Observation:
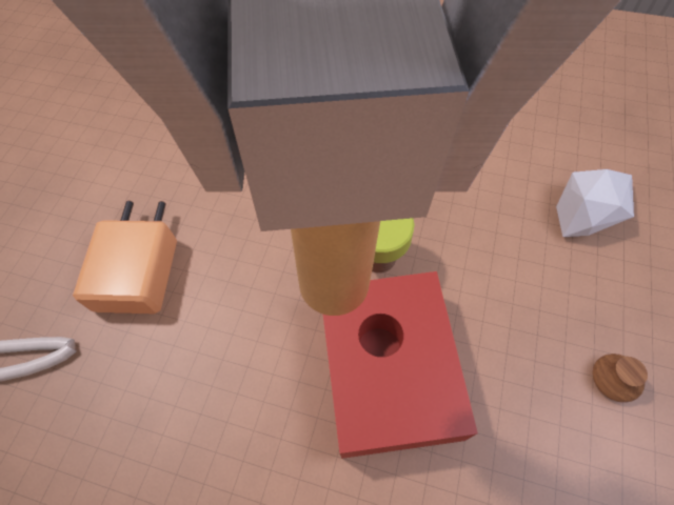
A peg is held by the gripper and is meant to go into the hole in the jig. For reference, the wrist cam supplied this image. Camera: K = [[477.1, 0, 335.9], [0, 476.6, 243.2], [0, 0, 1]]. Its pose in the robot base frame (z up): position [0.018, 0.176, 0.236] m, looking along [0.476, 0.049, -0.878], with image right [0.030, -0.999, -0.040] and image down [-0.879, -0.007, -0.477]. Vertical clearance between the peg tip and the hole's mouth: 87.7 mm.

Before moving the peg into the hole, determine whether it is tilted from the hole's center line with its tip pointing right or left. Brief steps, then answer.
Tip at x=334, y=285
50 mm back along its center line: x=335, y=179
If it were straight, that would be at x=322, y=177
The difference has a component of 13.3 px right
At about 5.38 px/mm, that's 13.3 / 5.38 = 2.5 mm
Its top leans asin(2.5 / 50) = 3° that way, so its tip points left
=> Left

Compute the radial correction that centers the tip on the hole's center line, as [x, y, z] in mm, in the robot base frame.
[14.1, -16.9, 0.0]

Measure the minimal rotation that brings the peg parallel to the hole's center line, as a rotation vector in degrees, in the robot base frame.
[-3, 0, 0]

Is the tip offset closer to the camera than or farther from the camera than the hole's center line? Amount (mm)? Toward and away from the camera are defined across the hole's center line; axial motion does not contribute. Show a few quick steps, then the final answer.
Tip at x=334, y=285, hole at x=380, y=334
Gap along the axis ≈ 87.7 mm
Pushed straight in, it lands at x=342, y=365
Its miss has a component of 32.0 px closer to the camera
Scale that way ≈ 2.21 px/mm
Offset = 32.0 / 2.21 = 14.5 mm
=> Closer, 14.5 mm

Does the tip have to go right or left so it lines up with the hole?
Right

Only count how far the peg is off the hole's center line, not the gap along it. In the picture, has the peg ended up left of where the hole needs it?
Yes

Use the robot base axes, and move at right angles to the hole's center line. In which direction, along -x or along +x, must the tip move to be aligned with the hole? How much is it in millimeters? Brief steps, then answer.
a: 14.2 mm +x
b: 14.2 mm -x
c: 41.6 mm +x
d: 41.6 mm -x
Move right ≈ 16.6 mm, along [-0.02, -1.00, 0.00]
Move farther from the camera ≈ 14.5 mm, along [1.00, -0.02, 0.00]
x: 16.6 × -0.02 + 14.5 × 1.0 = 14.2 mm
=> a

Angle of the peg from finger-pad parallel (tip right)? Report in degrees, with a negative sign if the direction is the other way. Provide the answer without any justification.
-1

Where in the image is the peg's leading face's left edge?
x=306, y=283

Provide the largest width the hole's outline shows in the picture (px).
46 px

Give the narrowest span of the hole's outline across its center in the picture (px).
43 px

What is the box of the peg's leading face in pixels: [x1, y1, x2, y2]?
[306, 260, 361, 311]

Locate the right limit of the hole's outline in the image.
x=403, y=335

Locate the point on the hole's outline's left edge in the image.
x=358, y=333

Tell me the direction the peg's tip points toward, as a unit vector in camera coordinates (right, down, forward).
[-0.01, 0.47, 0.88]
